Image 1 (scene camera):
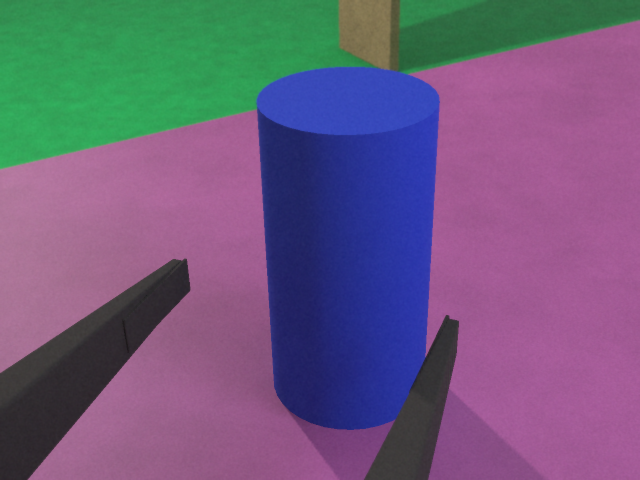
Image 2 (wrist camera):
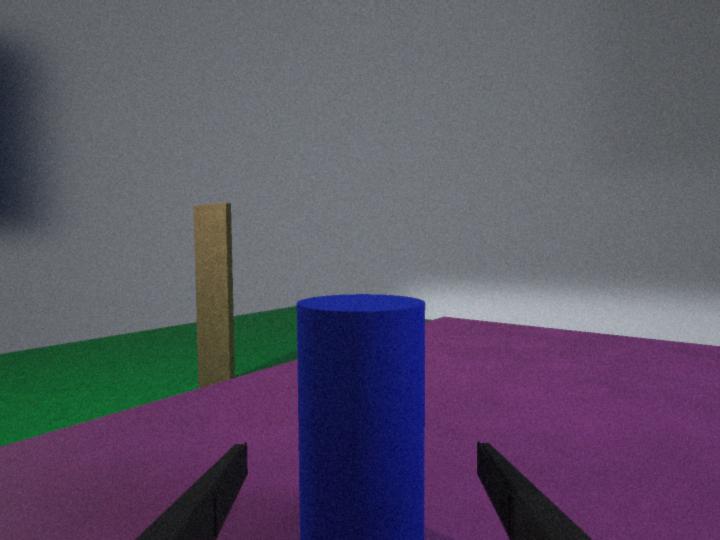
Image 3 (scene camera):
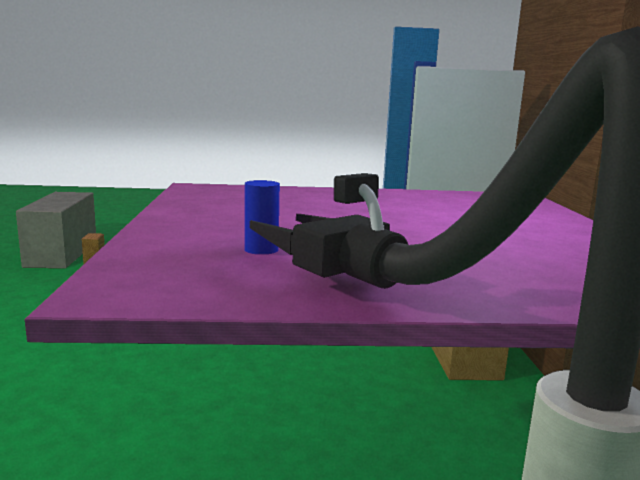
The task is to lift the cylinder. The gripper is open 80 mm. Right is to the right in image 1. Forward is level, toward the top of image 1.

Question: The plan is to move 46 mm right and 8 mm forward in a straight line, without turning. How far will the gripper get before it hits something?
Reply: About 26 mm
